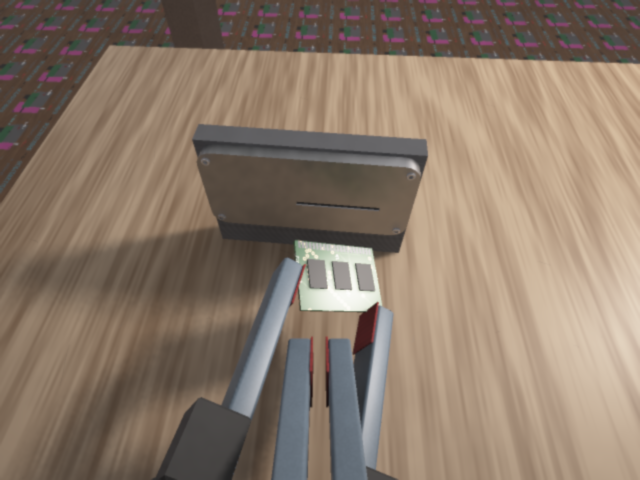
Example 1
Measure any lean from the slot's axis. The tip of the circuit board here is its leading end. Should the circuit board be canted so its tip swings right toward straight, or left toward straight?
Right

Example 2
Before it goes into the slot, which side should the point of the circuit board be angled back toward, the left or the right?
It should be angled back toward the right.

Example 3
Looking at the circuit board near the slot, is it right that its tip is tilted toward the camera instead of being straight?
Yes

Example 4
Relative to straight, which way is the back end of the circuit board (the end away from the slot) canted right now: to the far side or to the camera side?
Far side

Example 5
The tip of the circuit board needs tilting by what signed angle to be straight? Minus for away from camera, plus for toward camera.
-11.3°

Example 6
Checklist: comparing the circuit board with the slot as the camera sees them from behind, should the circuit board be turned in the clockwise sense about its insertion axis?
No

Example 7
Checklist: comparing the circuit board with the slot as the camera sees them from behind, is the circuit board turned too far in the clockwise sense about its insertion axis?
Yes

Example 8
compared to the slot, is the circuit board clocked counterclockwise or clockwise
clockwise
